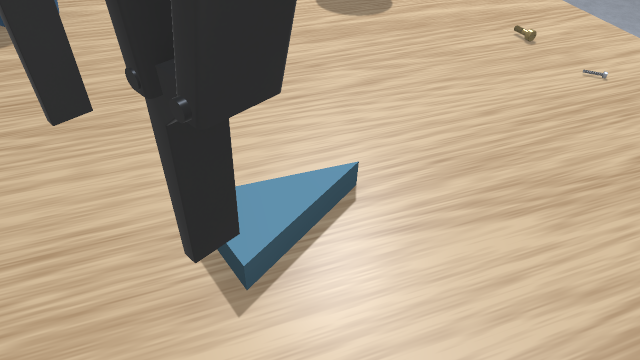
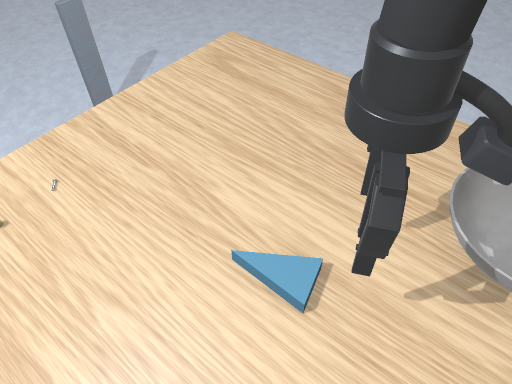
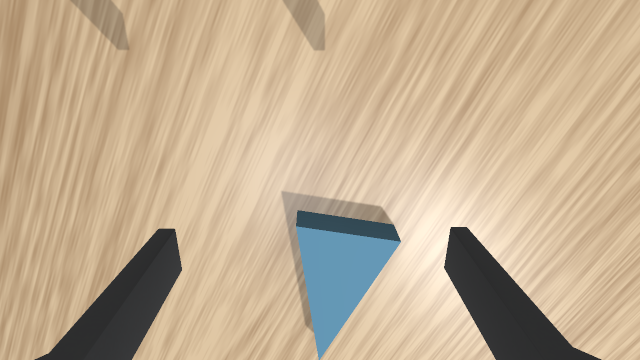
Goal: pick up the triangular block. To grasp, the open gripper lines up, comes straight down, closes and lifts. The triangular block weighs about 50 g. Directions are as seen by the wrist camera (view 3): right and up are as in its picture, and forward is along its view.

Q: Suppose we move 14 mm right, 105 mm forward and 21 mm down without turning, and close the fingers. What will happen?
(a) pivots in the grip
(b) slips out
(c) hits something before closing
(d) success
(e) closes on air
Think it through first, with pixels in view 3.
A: Open fingertips: (269, 250) and (409, 249)
Their height above the table: 4 mm
Way in: clear.
The fingers overlap it by 16 mm from their tips.
Width at the pads: 51 mm
Once gripped, the pads press on it about 15° from head-on.
Weight: about 50 g
Center of mass: (336, 271), 12 mm horizontally from the middle of where it's gripped
The pads can hold that.
Answer: d
